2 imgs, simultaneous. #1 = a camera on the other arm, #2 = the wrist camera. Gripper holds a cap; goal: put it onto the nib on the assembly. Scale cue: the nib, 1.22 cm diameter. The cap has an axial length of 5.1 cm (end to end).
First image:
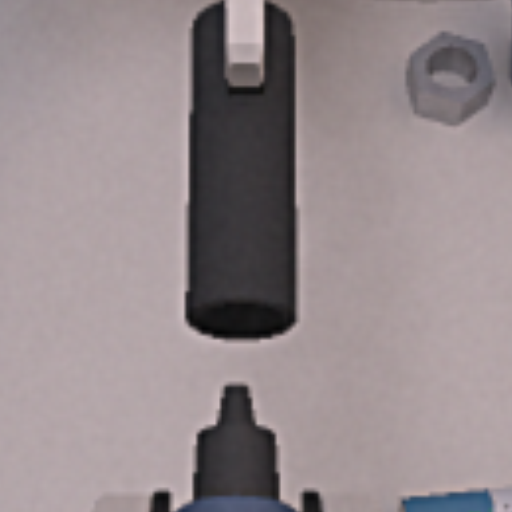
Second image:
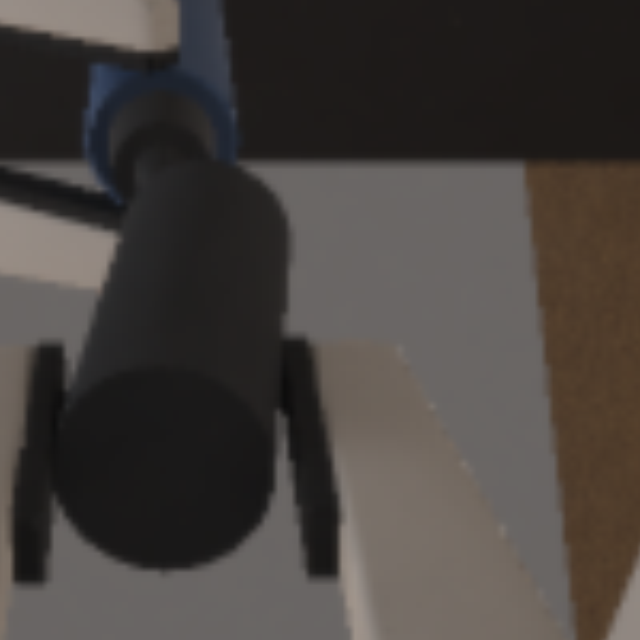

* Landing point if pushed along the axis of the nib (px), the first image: (241, 401)

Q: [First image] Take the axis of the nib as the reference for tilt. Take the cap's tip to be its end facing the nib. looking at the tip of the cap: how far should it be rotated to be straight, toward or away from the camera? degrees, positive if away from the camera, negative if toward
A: -5°

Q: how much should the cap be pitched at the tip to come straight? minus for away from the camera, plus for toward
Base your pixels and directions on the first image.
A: +5°
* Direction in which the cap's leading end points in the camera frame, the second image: [0.07, -0.31, 0.95]
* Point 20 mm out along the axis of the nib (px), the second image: (162, 256)
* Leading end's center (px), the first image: (241, 320)
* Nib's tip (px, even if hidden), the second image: (161, 192)
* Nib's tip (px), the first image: (236, 388)
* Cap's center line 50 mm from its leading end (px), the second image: (163, 465)

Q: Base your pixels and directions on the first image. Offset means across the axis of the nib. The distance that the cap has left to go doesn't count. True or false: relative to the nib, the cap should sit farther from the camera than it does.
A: False
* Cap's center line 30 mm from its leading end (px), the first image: (242, 143)
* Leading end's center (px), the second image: (206, 239)
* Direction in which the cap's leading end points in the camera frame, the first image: [-0.01, 0.94, -0.33]
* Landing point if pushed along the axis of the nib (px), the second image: (203, 198)
